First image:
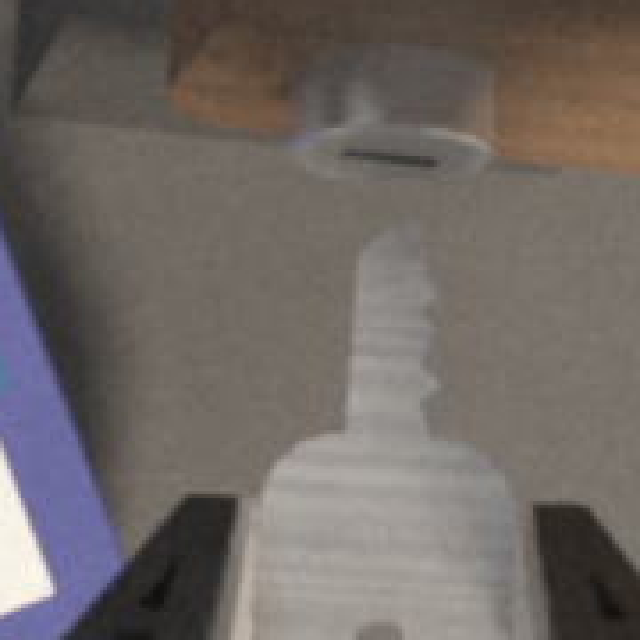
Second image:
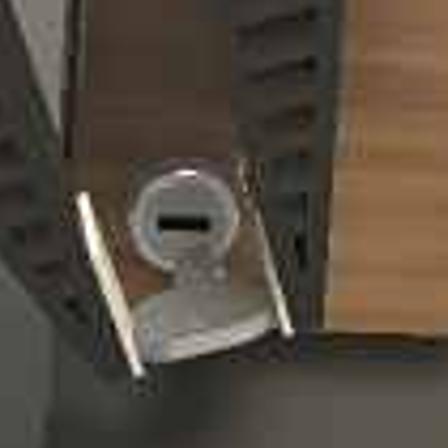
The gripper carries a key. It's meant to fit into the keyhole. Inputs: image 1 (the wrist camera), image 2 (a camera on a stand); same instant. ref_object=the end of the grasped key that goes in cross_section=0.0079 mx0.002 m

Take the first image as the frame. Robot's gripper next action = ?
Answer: Tilt the key's rear end 3 deg to the right and 2 deg away from the viewer, pivoting on its tip. Roll it 19 deg clockwise, as seen from its rear end. Shift the key 1.5 mm to the left and 2.8 mm toward the viewer. Then slide it straight in.
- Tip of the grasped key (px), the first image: [406, 227]
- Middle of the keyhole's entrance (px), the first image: [390, 158]
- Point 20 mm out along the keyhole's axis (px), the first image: [385, 390]
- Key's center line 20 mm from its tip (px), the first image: [391, 457]
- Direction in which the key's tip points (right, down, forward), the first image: [0.07, -0.96, 0.26]
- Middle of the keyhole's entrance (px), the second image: [184, 223]
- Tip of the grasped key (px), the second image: [200, 249]
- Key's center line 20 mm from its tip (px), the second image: [202, 294]
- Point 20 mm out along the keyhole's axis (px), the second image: [192, 270]
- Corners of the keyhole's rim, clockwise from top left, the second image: [157, 214], [211, 216], [210, 232], [156, 230]
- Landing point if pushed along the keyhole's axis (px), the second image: [197, 237]
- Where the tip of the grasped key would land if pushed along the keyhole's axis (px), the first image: [408, 167]
